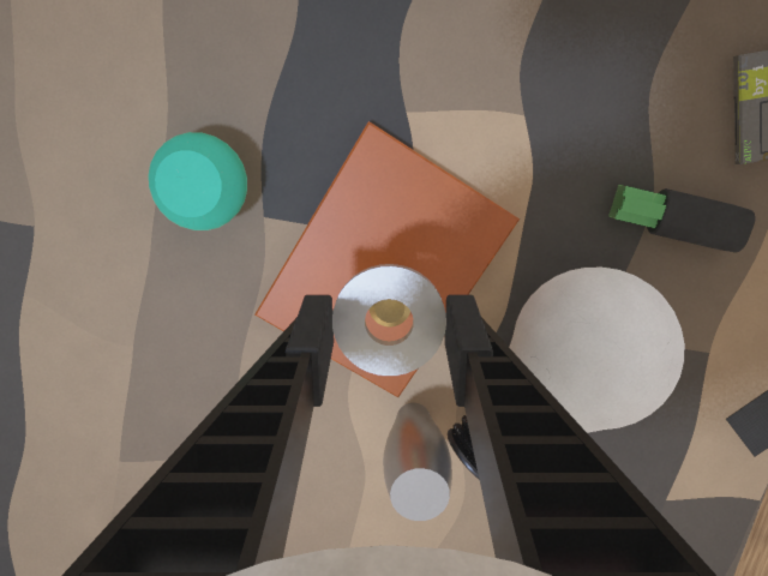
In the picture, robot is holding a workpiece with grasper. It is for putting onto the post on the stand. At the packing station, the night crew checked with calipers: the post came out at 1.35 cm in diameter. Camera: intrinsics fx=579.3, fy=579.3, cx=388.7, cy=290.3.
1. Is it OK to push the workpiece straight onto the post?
Yes. It's lined up and straight, so push it straight on.

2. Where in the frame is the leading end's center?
(389,318)

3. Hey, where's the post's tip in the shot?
(389,308)

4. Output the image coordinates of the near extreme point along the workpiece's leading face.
(389,263)

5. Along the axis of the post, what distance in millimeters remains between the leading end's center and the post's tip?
10.8 mm

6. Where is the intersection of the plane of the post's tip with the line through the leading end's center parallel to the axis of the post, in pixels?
(389,308)
